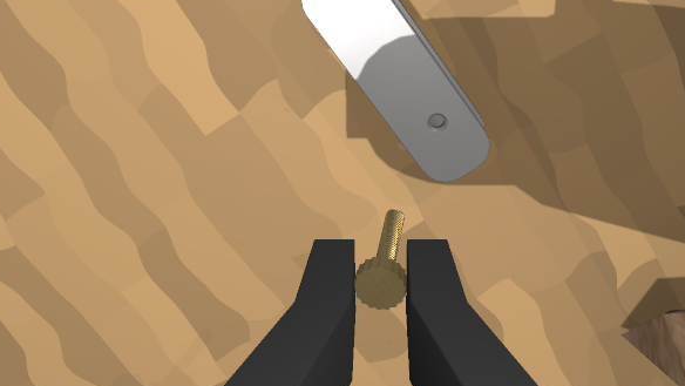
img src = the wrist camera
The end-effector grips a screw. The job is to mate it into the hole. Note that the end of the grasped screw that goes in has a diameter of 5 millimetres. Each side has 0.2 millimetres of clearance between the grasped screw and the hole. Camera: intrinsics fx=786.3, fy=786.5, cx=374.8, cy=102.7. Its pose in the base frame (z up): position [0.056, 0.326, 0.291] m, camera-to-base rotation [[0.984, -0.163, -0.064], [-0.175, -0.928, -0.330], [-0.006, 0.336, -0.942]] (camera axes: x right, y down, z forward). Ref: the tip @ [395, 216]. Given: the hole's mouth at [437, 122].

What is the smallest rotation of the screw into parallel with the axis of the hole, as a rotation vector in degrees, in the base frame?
[-5, 9, 0]

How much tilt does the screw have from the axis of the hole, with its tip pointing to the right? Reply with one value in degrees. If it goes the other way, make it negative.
9

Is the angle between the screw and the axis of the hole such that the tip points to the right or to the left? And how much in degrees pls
9° right

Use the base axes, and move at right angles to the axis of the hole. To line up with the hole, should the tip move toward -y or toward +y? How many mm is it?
11.2 mm -y

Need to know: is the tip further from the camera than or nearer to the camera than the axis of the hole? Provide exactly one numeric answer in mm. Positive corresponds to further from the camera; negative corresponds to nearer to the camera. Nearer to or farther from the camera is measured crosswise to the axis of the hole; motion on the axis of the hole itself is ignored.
-10.5

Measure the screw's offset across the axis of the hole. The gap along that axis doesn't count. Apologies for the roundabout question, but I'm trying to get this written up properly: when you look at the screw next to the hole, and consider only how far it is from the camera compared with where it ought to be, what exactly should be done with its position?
Move it farther from the camera

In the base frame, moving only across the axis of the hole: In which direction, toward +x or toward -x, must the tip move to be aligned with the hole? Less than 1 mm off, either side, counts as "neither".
+x

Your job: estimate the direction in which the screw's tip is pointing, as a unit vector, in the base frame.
[0.15, 0.08, -0.99]

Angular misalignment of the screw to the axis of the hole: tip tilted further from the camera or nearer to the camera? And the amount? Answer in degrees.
5° nearer

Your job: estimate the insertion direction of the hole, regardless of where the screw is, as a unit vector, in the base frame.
[0.00, 0.00, -1.00]

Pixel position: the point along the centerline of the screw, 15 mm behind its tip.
[387, 250]

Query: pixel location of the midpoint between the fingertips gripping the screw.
[380, 276]

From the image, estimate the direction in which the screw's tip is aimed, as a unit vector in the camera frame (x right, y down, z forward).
[0.14, -0.43, 0.89]

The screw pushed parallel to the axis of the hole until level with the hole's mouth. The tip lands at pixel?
[390, 101]
